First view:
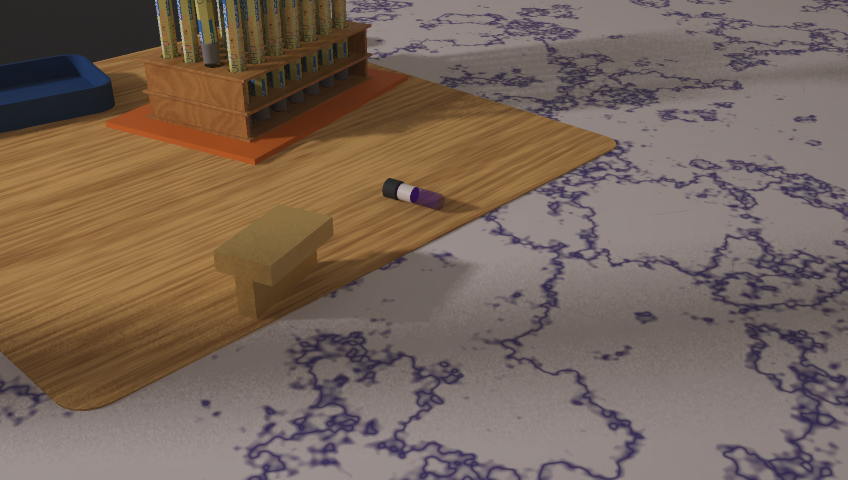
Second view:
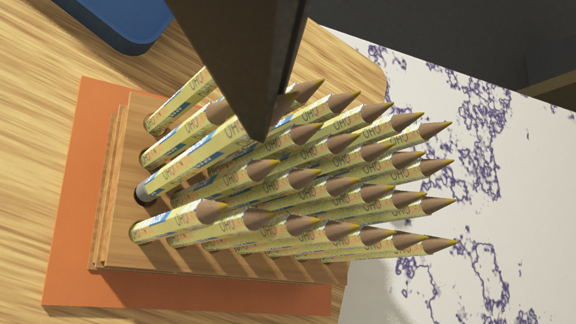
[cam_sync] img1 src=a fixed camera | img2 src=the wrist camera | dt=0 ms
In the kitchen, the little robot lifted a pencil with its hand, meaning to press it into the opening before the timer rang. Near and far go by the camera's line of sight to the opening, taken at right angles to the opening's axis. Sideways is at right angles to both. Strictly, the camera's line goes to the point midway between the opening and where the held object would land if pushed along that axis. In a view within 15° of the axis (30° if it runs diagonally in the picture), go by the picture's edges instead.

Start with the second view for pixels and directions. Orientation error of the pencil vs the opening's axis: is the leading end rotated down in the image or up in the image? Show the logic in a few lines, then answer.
Leading end at (145, 192)
50 mm back along its center line: (180, 169)
If it were straight, that would be at (179, 173)
The difference has a component of 3.6 px up in the image
At about 2.26 px/mm, that's 3.6 / 2.26 = 1.6 mm
Its rear end leans asin(1.6 / 50) = 2° that way, so its leading end points down in the image
=> down

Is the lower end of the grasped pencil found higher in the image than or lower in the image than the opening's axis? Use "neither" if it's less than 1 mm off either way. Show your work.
Leading end at (145, 192), opening at (146, 195)
Gap along the axis ≈ 1.3 mm
Pushed straight in, it lands at (145, 192)
Its miss has a component of 3.1 px up in the image
Scale that way ≈ 1.89 px/mm
Offset = 3.1 / 1.89 = 1.6 mm
=> higher

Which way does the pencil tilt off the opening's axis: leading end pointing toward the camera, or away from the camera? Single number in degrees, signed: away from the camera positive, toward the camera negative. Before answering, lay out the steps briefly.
Leading end at (145, 192)
50 mm back along its center line: (180, 169)
If it were straight, that would be at (179, 173)
The difference has a component of 3.3 px away from the camera
At about 2.1 px/mm, that's 3.3 / 2.1 = 1.6 mm
Its rear end leans asin(1.6 / 50) = 2° that way, so its leading end points toward the camera
=> -2

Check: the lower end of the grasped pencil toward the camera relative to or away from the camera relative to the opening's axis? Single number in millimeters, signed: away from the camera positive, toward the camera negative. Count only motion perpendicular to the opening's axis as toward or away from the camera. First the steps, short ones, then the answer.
The second view: leading end at (145, 192), opening at (146, 195)
The first view: leading end at (212, 62), opening at (214, 64)
Let g be the gap along the axis, d the offset away from the second view's camera, and s the offset downward in the second view
s ≈ -1.7 mm
In the second view it looks 0.4 mm out along the axis: 0.33 g + 0.94 d + 0.01 s = 0.4
In the first view it looks 1.3 mm out along the axis: 0.95 g + 0.3 d - 0.03 s = 1.3
Solving: g = 1.3 mm, d = 0.0 mm
=> 0.0

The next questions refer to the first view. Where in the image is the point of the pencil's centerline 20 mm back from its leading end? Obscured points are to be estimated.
(207, 33)

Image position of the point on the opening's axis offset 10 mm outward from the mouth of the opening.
(213, 50)

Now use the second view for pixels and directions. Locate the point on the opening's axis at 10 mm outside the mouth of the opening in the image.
(152, 192)

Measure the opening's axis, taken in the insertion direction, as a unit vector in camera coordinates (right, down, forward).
[-0.53, 0.21, 0.82]

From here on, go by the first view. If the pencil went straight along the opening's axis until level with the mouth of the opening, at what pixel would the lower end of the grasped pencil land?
(212, 64)

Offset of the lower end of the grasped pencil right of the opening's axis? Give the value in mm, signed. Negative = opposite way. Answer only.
-1.7
